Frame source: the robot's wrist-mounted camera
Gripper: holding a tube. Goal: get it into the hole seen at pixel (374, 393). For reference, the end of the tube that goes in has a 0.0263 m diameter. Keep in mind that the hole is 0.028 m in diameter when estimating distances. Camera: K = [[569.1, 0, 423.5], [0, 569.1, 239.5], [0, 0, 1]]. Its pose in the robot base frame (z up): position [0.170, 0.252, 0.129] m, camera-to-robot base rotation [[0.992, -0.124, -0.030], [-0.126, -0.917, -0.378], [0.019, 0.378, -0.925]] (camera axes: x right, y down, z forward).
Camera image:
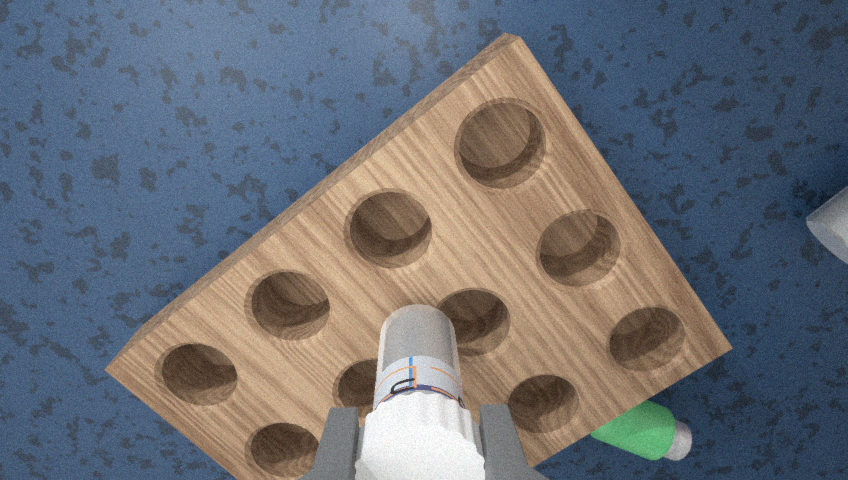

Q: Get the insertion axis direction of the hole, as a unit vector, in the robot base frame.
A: [0.00, 0.00, -1.00]
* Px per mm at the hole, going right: 2.6
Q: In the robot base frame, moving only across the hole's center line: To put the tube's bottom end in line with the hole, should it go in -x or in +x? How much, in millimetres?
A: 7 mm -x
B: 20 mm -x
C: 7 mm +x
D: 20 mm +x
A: B
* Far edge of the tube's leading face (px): x=416, y=364
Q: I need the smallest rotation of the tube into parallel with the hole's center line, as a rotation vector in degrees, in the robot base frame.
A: [0, 0, 0]
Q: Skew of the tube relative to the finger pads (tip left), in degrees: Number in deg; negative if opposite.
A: 0.0
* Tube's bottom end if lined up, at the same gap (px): x=373, y=404
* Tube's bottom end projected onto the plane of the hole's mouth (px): x=417, y=326
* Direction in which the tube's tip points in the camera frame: [-0.02, -0.38, 0.93]
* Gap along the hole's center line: 6 mm
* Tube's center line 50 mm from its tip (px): x=419, y=434
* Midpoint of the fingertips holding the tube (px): x=419, y=438
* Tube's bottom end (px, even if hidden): x=417, y=335
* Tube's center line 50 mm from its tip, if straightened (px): x=419, y=434
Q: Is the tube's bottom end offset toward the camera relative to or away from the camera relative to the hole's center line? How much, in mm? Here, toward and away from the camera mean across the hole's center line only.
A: Toward, 30 mm
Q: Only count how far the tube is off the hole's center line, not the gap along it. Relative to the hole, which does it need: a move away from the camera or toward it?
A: away
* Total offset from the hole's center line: 33 mm
